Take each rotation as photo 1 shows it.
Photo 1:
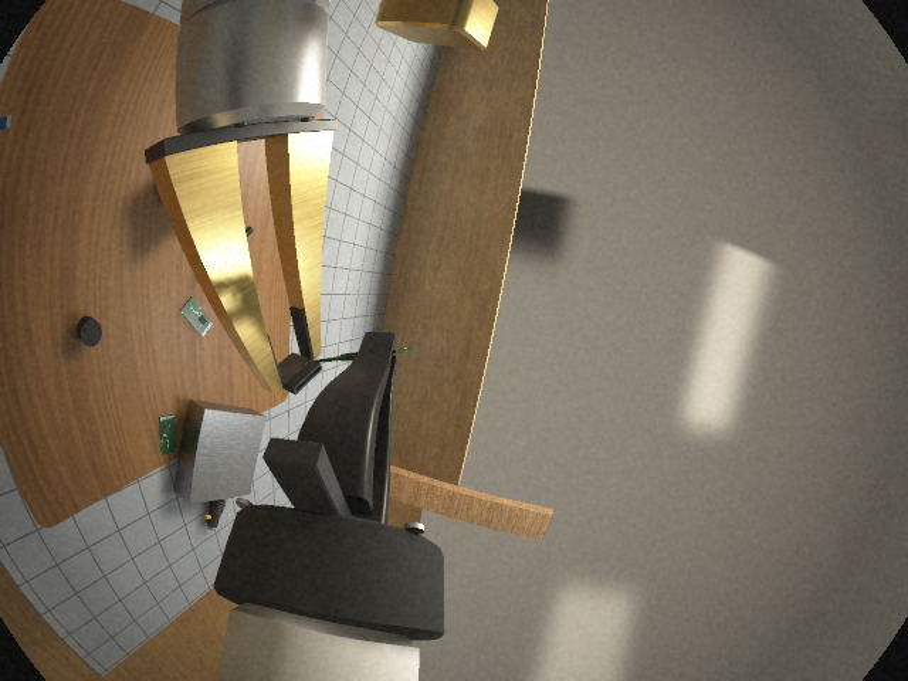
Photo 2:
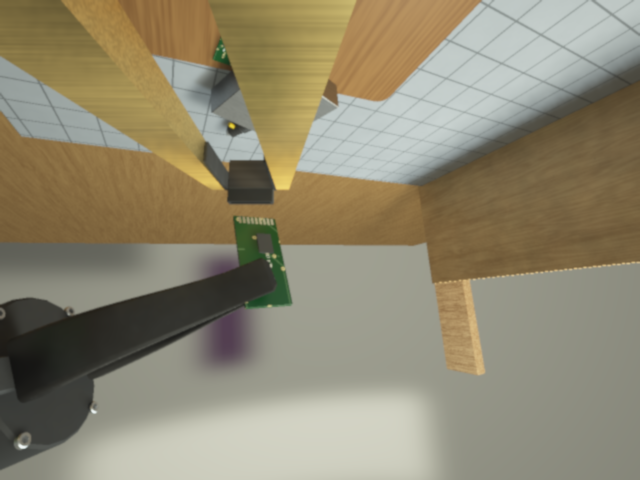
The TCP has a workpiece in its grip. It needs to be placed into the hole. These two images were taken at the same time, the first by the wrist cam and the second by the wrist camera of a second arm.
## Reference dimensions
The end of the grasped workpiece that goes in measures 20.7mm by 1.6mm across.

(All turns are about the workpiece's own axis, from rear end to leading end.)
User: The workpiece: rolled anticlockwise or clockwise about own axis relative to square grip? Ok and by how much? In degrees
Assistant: 31° clockwise
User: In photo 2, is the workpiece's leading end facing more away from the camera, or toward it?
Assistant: Away
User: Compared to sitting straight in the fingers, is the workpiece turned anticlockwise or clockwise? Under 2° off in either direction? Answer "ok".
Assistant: Clockwise
